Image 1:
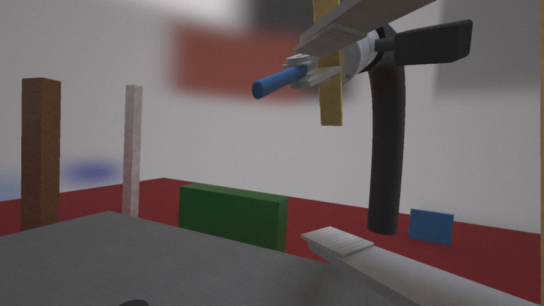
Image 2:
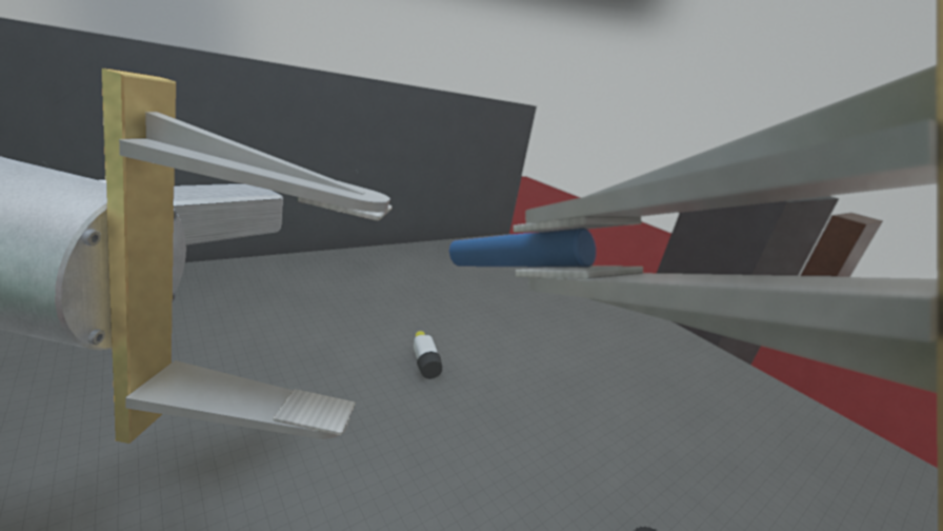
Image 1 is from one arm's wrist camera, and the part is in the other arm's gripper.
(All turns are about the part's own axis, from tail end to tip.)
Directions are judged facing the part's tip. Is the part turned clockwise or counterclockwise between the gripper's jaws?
clockwise
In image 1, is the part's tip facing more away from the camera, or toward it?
toward
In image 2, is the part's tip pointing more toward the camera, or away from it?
away
